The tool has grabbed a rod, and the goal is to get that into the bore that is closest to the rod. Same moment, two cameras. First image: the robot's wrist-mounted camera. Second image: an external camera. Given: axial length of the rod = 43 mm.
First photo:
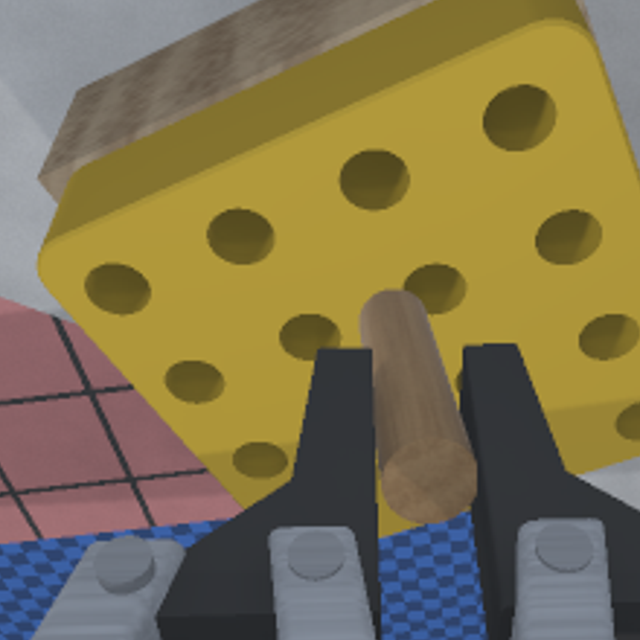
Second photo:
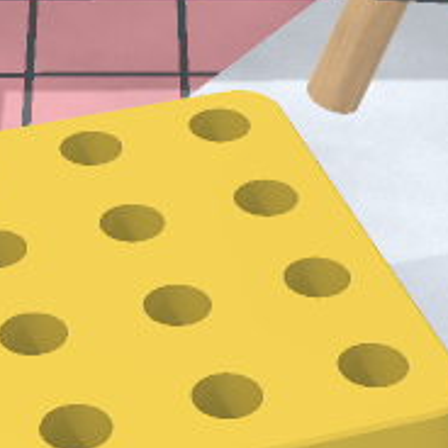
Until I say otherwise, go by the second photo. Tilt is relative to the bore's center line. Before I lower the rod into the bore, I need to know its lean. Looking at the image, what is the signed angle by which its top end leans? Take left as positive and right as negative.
-19°
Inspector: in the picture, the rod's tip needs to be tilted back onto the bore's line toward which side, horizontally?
Right
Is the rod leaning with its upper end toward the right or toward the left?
Its upper end is leaning toward the right.
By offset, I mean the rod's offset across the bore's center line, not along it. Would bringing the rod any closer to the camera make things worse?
Yes
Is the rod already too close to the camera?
Yes
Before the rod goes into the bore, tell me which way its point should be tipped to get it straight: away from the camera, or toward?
Toward
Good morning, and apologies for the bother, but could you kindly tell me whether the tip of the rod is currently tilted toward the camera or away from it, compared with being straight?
Away
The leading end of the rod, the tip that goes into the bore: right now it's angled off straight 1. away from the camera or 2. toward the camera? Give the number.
1
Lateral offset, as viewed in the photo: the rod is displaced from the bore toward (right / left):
Right
